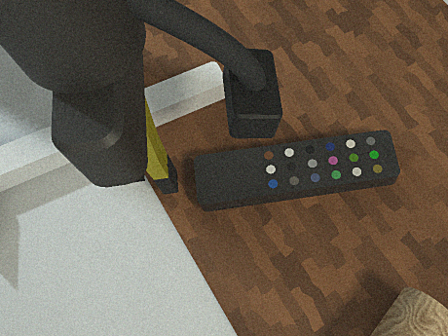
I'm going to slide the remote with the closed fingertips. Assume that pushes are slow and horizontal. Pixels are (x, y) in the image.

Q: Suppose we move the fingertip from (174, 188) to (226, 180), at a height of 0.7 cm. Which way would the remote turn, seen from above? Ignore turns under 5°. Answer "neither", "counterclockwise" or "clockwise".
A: neither
